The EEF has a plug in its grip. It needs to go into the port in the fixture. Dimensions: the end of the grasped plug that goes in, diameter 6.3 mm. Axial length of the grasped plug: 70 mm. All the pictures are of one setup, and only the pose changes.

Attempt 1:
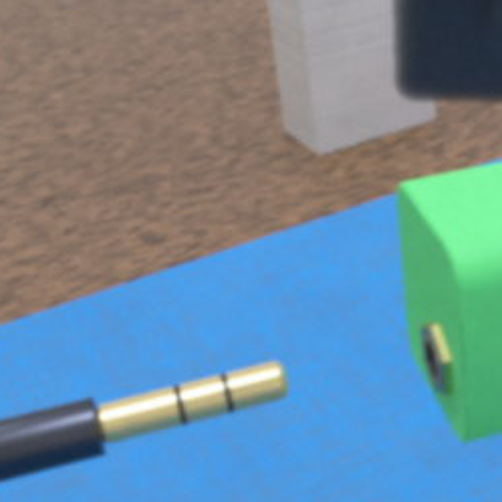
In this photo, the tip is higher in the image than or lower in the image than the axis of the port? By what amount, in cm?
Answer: Higher, 0.26 cm
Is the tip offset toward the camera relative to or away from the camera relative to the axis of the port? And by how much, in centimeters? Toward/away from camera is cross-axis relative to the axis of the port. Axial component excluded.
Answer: Toward, 0.46 cm
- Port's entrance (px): (431, 360)

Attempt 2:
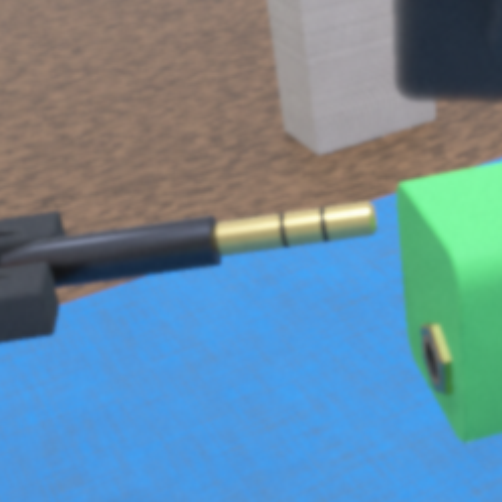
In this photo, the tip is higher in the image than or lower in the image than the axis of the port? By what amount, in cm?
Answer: Higher, 2.67 cm
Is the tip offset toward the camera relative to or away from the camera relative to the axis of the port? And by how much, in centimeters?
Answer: Away, 1.56 cm
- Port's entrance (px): (431, 360)

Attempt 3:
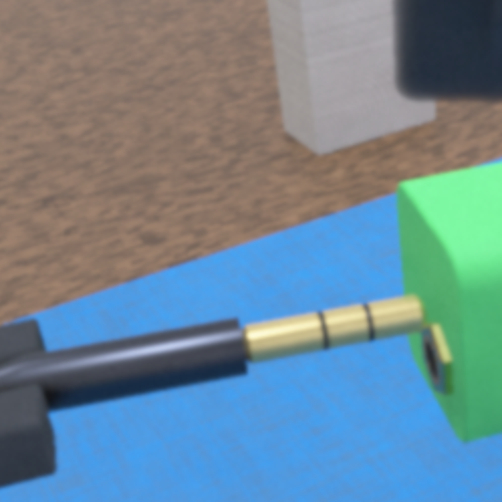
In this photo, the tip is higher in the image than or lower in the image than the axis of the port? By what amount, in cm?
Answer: Higher, 0.81 cm
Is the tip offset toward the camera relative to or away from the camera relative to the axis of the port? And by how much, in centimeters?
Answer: Toward, 0.62 cm
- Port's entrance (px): (431, 360)

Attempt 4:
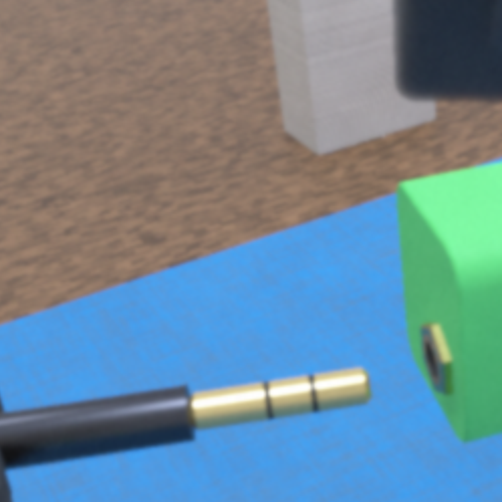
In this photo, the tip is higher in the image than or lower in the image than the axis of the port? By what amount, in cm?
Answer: Lower, 0.17 cm
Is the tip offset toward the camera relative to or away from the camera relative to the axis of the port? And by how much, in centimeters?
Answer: Toward, 0.03 cm
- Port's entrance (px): (431, 360)

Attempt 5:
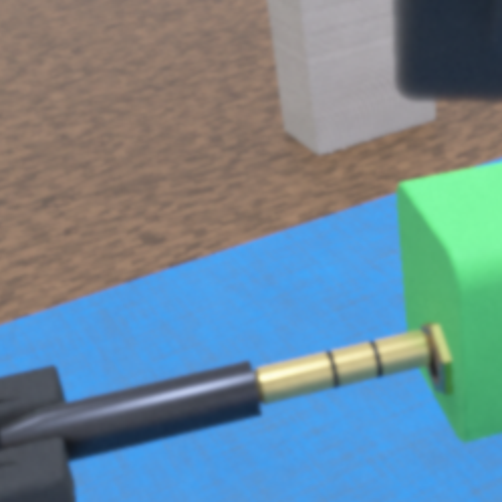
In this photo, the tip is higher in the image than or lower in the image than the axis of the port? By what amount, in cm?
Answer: Higher, 0.23 cm
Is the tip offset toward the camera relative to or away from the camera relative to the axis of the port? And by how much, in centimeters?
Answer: Toward, 0.05 cm
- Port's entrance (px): (431, 360)

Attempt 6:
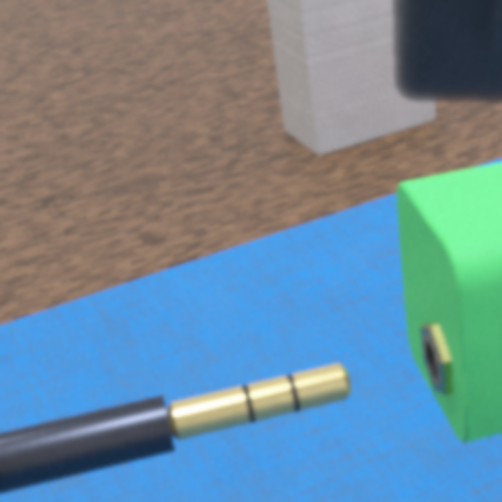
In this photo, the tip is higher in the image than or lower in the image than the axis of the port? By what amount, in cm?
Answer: 0.00 cm
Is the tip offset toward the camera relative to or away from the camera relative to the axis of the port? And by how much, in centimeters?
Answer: 0.00 cm
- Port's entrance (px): (431, 360)
